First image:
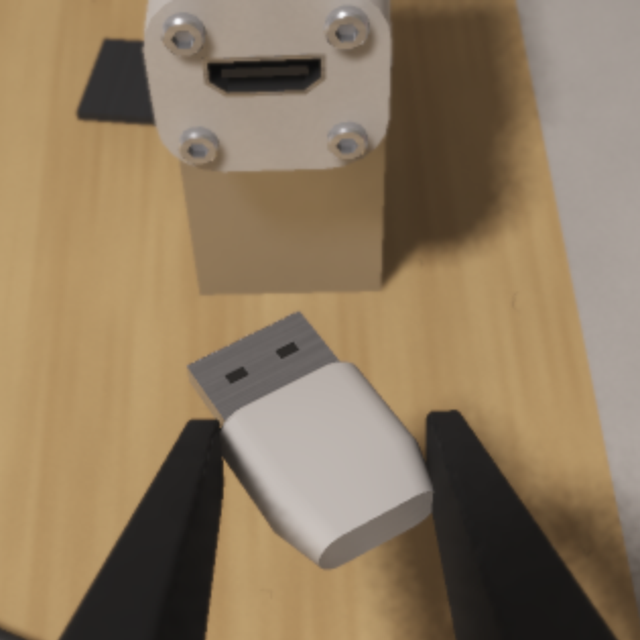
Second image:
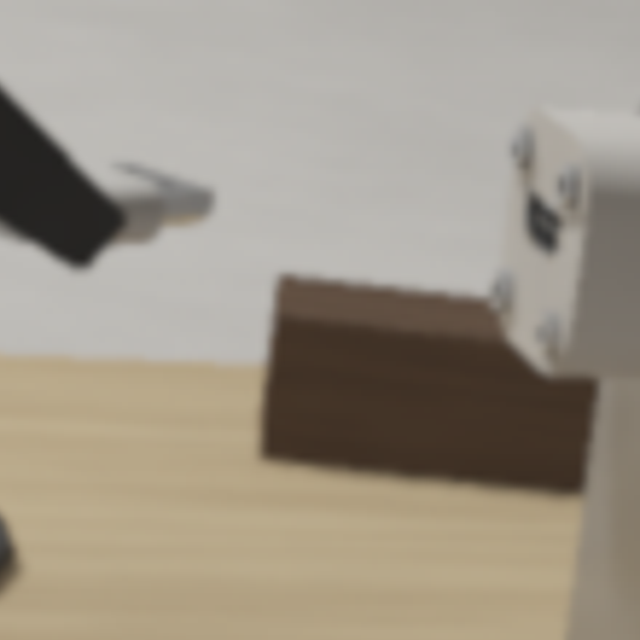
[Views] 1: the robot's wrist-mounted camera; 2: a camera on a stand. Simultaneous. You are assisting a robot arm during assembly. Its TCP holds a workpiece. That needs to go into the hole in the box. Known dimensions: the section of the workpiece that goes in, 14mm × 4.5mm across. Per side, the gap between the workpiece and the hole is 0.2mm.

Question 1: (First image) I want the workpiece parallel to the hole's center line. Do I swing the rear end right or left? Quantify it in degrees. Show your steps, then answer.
Tip at (243, 349)
20 mm back along its center line: (341, 480)
If it were straight, that would be at (236, 506)
The difference has a component of 103.8 px right
At about 9.93 px/mm, that's 103.8 / 9.93 = 10.5 mm
Its rear end leans asin(10.5 / 20) = 32° that way, so its tip points left
Answer: 32 deg left
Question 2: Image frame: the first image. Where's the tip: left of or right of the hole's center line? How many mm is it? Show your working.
Tip at (243, 349), hole at (264, 76)
Gap along the axis ≈ 44.8 mm
Pushed straight in, it lands at (257, 73)
Its miss has a component of 7.0 px left
Scale that way ≈ 7.79 px/mm
Offset = 7.0 / 7.79 = 0.9 mm
Answer: 0.9 mm left
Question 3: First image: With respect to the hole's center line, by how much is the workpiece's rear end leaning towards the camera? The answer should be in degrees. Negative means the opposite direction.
4
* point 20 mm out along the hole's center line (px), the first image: (259, 188)
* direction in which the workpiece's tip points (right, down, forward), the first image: [-0.48, -0.71, 0.51]
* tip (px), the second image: (173, 195)
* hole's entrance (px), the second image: (542, 225)
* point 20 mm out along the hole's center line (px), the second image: (380, 214)
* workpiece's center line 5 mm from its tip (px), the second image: (141, 198)
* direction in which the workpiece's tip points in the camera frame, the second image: [0.60, -0.05, 0.80]
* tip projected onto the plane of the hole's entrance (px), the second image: (540, 220)
